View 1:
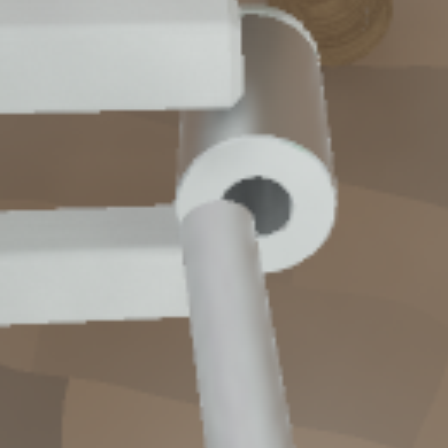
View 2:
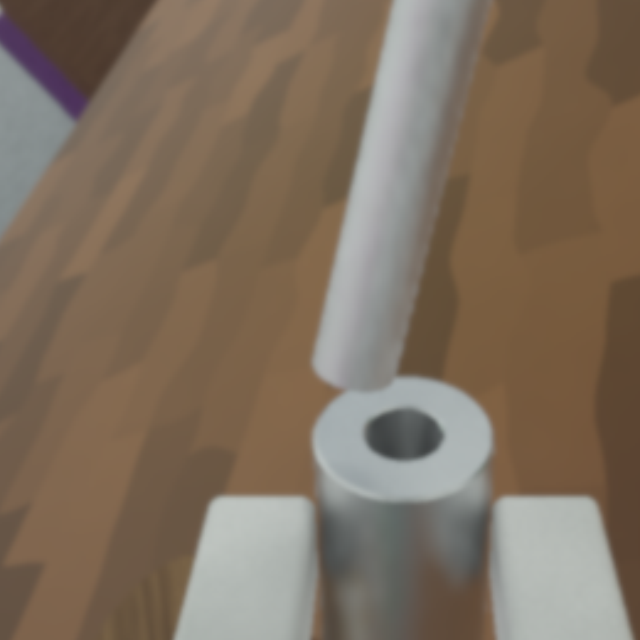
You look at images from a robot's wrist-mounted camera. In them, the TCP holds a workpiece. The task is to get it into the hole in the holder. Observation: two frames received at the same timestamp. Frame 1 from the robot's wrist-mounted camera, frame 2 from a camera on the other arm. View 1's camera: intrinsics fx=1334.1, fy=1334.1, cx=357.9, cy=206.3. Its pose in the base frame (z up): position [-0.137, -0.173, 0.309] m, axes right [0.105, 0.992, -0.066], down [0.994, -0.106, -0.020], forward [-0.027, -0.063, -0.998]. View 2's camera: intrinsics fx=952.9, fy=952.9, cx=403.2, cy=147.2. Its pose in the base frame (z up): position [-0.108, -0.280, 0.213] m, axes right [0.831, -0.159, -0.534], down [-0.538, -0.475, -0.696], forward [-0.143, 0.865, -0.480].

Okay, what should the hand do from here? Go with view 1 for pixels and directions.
Tilt the workpiece's tail end 6° left and 13° toward the camera, pivoting on its tip. Shift the workpiece 5.0 mm right and 5.5 mm away from the camera. Then guide it straight in.
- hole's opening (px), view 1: (256, 208)
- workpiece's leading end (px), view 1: (217, 227)
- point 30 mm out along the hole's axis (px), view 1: (261, 348)
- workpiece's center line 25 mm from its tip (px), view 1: (241, 390)
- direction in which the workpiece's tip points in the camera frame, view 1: [-0.18, -0.69, 0.70]
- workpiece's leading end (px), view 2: (354, 368)
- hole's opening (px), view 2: (404, 432)
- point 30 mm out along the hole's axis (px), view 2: (405, 208)
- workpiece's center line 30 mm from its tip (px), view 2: (416, 108)
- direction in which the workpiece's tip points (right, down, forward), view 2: [-0.22, 0.93, 0.30]
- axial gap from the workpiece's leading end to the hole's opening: 13.1 mm
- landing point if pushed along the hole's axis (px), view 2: (355, 462)
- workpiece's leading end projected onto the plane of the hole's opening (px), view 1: (217, 173)
